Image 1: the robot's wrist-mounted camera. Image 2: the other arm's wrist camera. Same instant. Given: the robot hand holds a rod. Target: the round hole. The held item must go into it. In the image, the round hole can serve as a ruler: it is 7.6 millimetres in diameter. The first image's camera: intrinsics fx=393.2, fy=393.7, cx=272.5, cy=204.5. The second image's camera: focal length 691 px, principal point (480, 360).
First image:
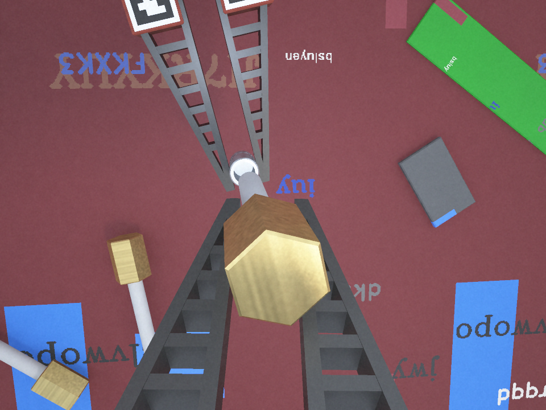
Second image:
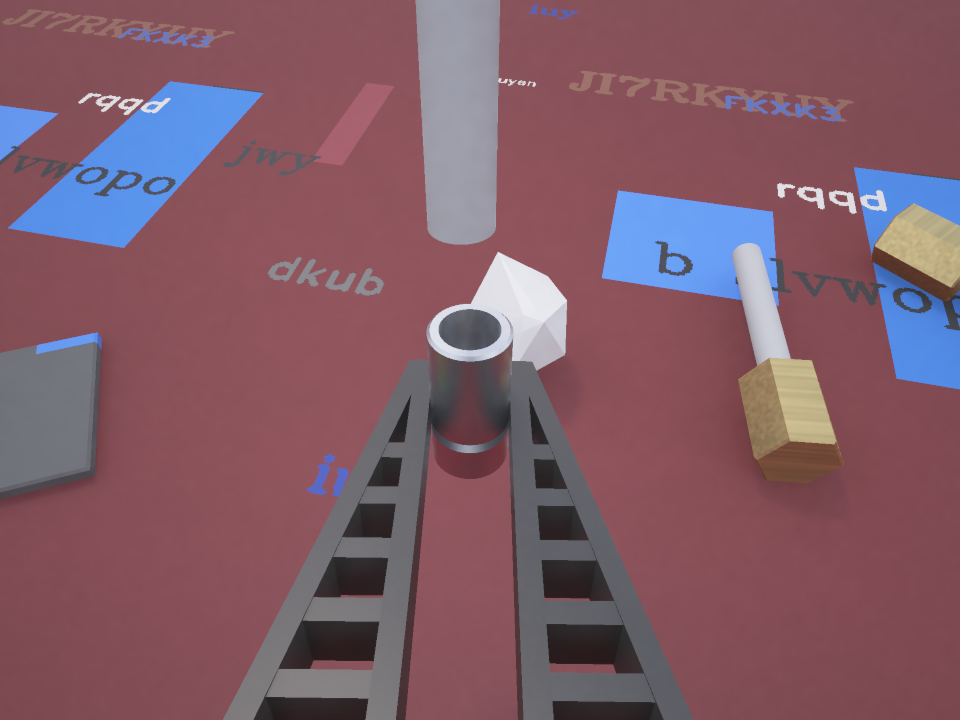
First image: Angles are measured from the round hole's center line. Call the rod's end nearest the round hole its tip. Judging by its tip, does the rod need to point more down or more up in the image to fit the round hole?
down

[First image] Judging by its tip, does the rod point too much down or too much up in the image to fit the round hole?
up

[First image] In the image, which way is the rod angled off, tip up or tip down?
Tip up

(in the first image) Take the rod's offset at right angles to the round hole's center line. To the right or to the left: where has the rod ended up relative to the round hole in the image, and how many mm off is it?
To the right, 1 mm

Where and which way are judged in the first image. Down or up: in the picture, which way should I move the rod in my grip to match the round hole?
up

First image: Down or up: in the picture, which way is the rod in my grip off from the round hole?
down
